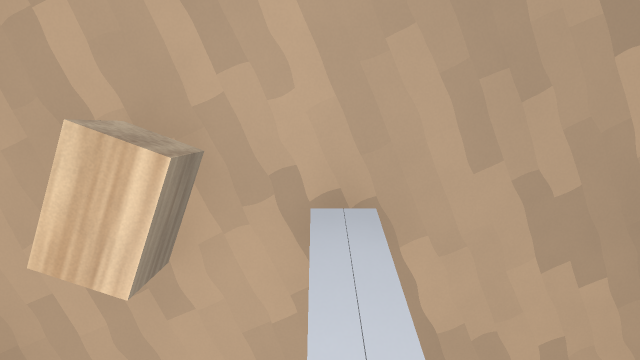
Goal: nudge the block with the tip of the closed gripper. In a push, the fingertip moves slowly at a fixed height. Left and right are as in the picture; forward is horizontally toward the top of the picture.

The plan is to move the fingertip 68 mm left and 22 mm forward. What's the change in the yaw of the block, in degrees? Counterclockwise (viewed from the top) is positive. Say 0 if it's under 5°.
20

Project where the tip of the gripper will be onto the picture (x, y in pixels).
(140, 169)

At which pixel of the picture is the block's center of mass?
(125, 203)

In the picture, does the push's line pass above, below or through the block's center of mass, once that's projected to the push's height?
Above it
